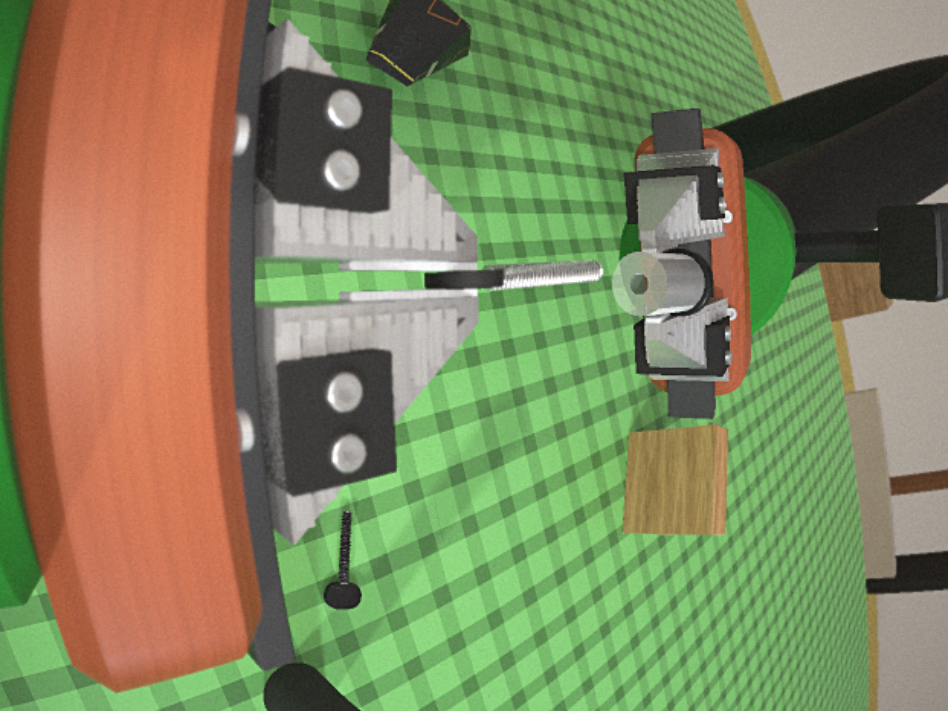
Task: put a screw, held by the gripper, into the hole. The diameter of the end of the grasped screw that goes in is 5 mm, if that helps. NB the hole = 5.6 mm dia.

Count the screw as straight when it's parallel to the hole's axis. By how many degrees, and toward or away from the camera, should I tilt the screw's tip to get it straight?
5.3 degrees, away from the camera.
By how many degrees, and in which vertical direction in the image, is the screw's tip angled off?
2.4° up
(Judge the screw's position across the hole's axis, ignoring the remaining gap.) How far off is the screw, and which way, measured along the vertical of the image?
3.3 mm toward the top
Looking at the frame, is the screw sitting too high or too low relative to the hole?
Too high
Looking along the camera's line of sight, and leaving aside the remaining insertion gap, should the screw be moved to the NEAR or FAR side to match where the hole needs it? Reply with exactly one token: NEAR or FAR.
FAR
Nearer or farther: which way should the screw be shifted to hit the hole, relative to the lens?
Farther
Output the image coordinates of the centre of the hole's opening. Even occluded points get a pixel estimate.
(639, 284)
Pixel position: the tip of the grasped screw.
(594, 270)
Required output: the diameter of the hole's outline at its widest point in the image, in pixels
22
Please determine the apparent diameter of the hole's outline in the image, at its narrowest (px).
18
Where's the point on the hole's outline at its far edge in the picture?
(629, 284)
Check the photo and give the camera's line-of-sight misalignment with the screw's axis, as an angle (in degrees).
40.4
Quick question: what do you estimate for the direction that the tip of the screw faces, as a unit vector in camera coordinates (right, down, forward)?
[0.73, -0.05, 0.68]
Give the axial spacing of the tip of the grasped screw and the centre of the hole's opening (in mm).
24.1
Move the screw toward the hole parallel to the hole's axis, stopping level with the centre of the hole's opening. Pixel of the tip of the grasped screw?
(648, 271)
